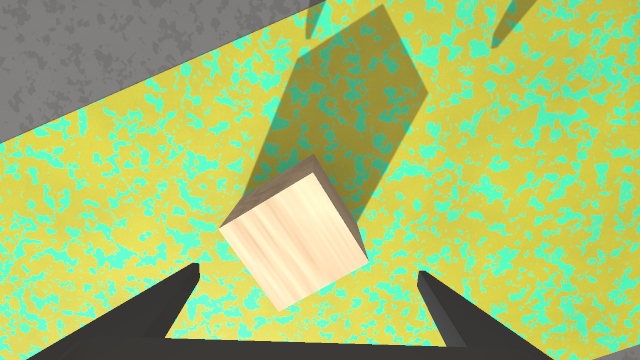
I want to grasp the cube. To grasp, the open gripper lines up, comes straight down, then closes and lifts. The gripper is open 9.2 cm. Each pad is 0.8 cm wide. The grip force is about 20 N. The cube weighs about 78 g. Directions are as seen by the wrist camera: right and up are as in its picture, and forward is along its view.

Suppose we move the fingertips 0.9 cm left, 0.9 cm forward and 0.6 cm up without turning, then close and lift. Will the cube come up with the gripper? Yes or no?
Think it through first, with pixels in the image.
Open fingertips: (185, 252) and (391, 259)
Their height above the table: 5.7 cm
Way in: clear.
Between the pads: nothing. They close 0.6 cm short of it.
Answer: No

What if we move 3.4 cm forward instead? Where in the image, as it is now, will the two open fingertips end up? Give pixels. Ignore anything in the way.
(222, 253) and (399, 259)

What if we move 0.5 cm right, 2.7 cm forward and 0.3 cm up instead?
(229, 250) and (412, 256)

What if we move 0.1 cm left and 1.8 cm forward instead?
(211, 260) and (405, 267)

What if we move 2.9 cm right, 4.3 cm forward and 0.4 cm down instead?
(281, 256) and (447, 262)

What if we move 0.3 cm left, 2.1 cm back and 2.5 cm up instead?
(169, 217) and (424, 227)

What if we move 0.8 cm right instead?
(217, 270) and (435, 278)

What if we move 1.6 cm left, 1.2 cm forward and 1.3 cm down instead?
(173, 291) and (374, 298)
